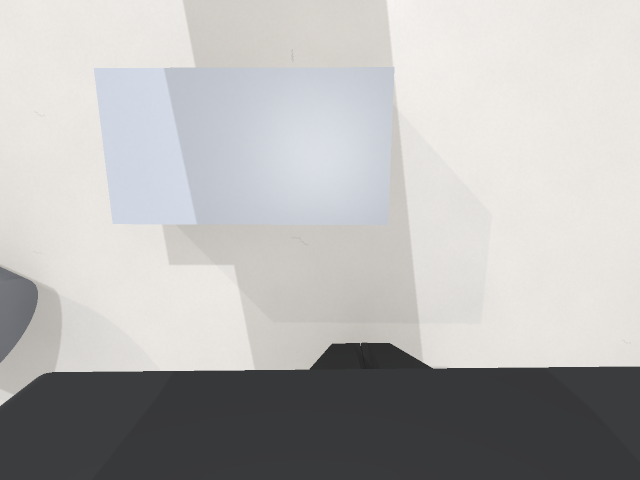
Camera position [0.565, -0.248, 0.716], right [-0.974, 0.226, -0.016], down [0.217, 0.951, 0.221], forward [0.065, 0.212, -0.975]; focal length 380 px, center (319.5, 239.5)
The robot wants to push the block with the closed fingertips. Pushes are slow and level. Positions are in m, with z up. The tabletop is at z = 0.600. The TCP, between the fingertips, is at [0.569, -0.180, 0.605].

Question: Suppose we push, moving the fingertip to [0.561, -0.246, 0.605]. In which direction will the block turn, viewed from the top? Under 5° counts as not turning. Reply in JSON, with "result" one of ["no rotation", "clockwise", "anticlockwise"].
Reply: {"result": "anticlockwise"}
